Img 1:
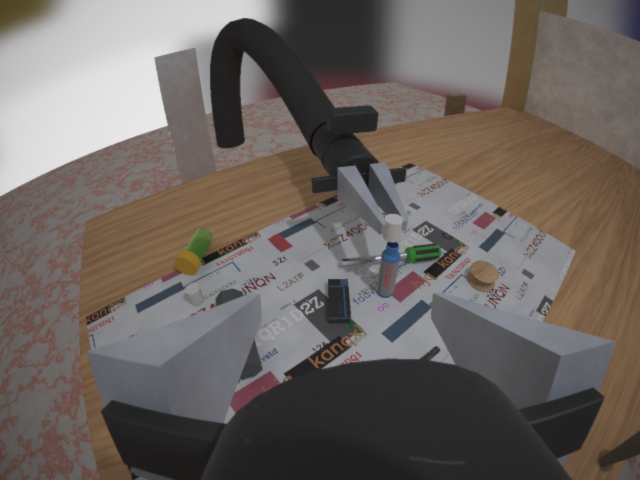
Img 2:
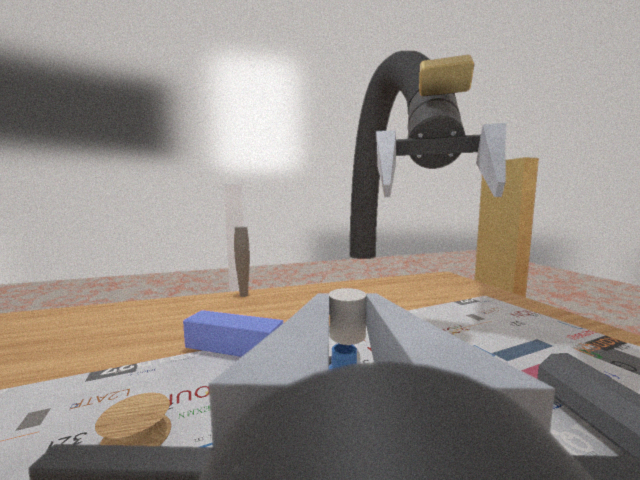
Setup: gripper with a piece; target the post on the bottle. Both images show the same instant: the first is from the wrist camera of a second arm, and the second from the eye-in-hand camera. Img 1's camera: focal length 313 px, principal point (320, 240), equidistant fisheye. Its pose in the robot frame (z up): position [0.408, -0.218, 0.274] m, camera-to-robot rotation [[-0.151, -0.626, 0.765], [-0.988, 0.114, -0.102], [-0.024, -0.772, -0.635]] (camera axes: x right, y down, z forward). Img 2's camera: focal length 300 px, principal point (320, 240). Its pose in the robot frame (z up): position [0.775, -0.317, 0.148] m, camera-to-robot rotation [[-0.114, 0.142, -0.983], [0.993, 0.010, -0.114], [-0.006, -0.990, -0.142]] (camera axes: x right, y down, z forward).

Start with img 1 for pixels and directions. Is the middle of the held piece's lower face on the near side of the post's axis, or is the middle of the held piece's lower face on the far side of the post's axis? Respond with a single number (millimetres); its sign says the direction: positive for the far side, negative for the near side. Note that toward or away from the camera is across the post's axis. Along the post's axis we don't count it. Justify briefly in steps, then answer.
Img 1: bottom at (391, 236), post at (392, 244)
Img 2: bottom at (347, 336), post at (344, 348)
Let g be the gap along the axis, d the offset away from img 1's camera, and s the offset to the right in img 1
s ≈ -2.7 mm
In img 1 it looks 7.4 mm out along the axis: 0.77 g + 0.63 d = 7.4
In img 2 it looks 5.8 mm out along the axis: 0.88 g - 0.42 d + 0.21 s = 5.8
Solving: g = 8.1 mm, d = 1.8 mm
=> 1.8
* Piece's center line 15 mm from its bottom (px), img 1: (393, 224)
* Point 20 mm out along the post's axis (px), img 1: (395, 228)
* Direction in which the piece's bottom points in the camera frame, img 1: [0.02, 0.78, 0.62]
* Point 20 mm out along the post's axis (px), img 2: (344, 310)
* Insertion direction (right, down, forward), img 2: [0.01, 0.99, 0.14]
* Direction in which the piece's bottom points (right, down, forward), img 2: [0.02, 0.99, 0.15]
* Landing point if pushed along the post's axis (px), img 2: (347, 351)
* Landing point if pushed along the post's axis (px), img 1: (390, 243)
